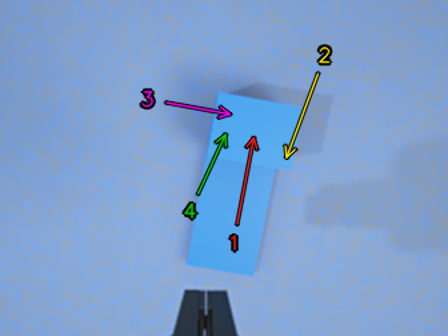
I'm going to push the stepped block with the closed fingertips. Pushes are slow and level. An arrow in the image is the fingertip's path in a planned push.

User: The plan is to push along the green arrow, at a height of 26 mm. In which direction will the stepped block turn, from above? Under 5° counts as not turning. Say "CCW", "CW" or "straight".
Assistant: CW
